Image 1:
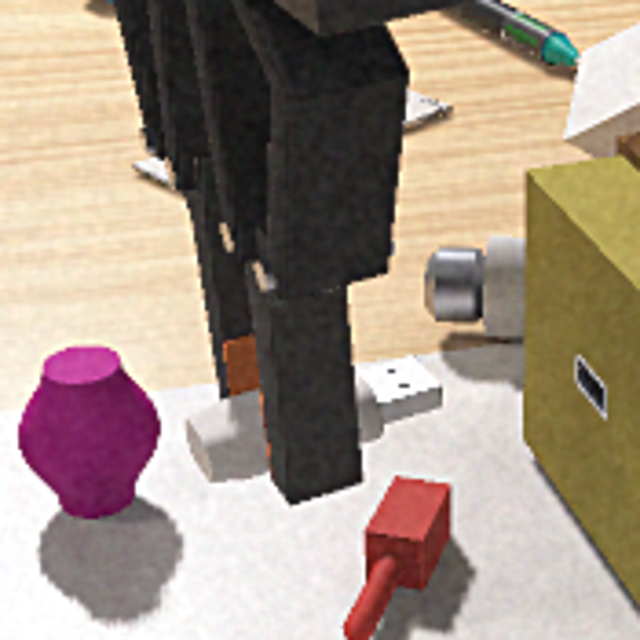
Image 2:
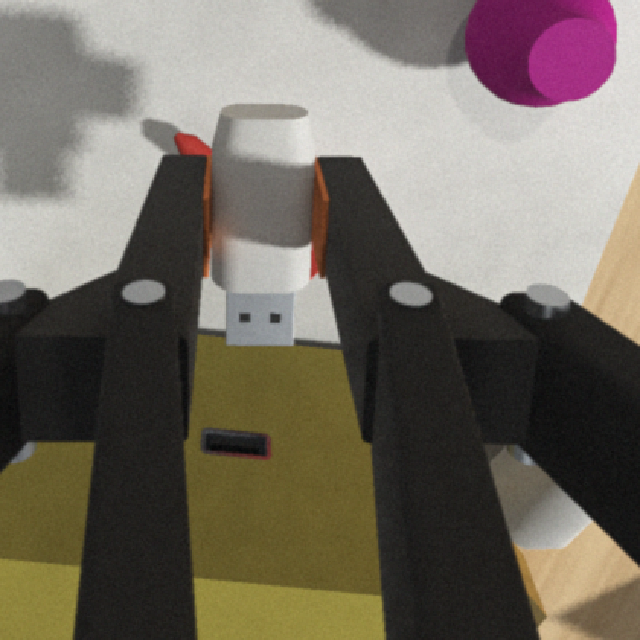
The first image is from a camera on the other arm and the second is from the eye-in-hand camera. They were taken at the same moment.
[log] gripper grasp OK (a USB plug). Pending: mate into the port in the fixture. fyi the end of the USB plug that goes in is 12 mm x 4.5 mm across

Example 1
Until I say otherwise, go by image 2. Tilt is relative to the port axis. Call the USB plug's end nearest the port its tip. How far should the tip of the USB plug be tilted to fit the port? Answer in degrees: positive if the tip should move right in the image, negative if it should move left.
-7°

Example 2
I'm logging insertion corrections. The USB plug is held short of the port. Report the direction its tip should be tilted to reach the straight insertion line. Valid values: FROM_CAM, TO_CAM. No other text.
FROM_CAM

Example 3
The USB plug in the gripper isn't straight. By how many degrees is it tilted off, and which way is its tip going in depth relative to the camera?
2°, tip toward the camera

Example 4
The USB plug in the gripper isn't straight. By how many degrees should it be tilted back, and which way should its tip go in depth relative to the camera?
2°, tip away from the camera

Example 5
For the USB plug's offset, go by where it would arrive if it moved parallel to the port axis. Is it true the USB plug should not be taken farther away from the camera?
No

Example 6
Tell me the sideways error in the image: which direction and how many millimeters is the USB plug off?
Right, 1 mm

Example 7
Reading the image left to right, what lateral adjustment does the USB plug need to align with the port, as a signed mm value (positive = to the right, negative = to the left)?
-1 mm

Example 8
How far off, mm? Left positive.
-1 mm
